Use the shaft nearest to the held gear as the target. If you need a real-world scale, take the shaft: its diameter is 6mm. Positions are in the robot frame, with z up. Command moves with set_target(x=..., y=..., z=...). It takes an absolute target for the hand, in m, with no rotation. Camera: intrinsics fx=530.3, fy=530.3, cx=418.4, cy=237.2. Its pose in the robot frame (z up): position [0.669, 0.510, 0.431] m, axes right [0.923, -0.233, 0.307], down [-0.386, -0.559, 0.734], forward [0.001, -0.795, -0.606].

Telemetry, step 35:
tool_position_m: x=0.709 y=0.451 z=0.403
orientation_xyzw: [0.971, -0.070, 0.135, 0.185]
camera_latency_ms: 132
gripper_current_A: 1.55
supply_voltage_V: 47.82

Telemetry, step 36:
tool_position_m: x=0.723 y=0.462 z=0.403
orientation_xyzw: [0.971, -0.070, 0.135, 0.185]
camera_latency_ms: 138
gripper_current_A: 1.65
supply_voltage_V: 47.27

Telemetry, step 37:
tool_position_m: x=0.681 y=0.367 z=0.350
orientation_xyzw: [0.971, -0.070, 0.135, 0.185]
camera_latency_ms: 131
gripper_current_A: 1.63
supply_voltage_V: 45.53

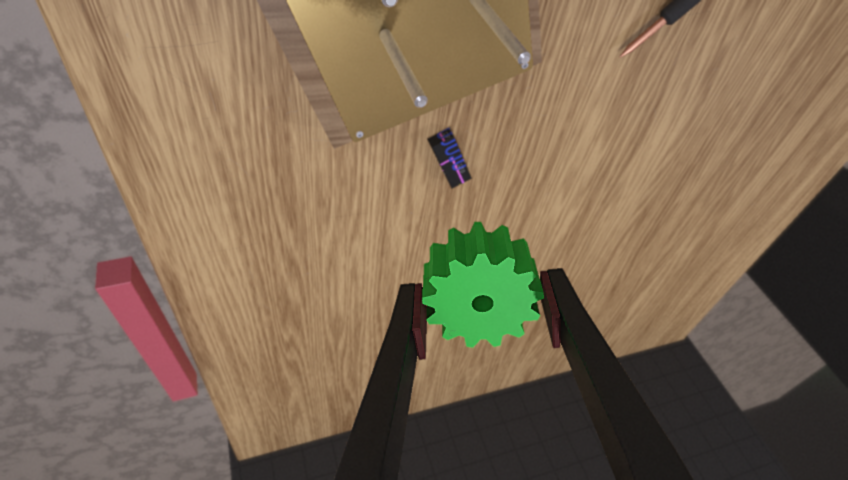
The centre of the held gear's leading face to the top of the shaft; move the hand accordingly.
set_target(x=0.691, y=0.364, z=0.261)
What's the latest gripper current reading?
1.63 A
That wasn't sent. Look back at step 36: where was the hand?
x=0.723 y=0.462 z=0.403
